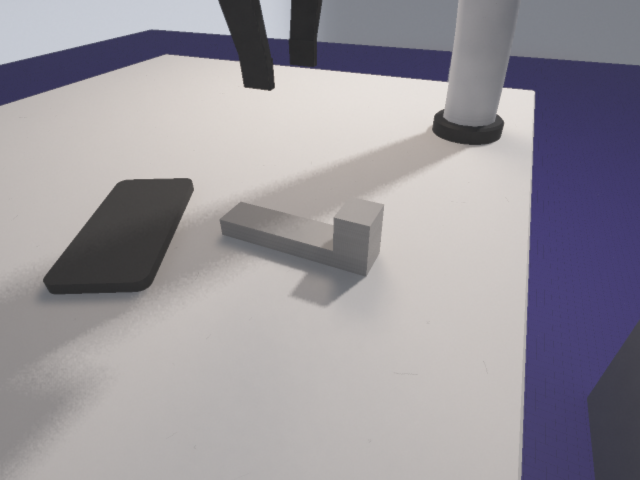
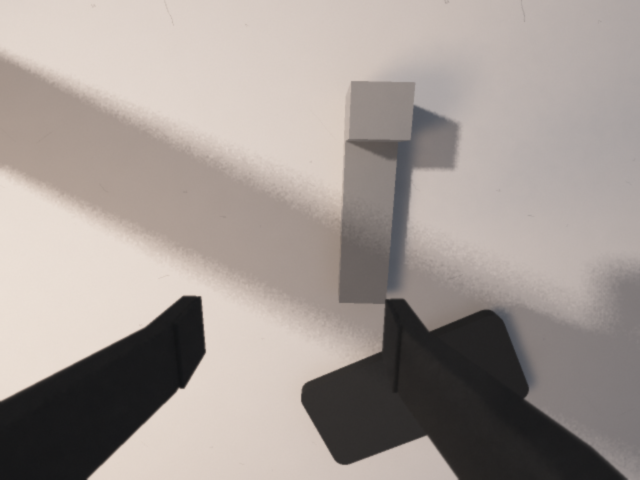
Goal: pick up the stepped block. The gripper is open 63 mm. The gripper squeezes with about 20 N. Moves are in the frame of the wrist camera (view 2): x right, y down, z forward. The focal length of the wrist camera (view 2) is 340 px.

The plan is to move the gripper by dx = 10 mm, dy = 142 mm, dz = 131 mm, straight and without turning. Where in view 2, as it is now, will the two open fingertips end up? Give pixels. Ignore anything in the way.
[277, 473] and [363, 475]

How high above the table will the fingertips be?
35 mm

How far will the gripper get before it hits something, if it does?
All the way

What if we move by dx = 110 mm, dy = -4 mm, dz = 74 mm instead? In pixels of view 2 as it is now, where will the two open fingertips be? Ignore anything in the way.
[441, 285] and [552, 286]

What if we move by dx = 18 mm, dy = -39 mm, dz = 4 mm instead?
[258, 213] and [432, 215]

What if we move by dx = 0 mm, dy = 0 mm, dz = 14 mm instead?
[217, 315] and [377, 318]

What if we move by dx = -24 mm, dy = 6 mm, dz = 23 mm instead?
[165, 324] and [316, 327]

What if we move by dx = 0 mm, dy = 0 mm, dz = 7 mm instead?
[210, 320] and [379, 322]

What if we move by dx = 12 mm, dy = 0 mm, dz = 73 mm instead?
[268, 292] and [379, 294]

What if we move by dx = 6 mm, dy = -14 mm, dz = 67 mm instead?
[256, 269] and [371, 271]
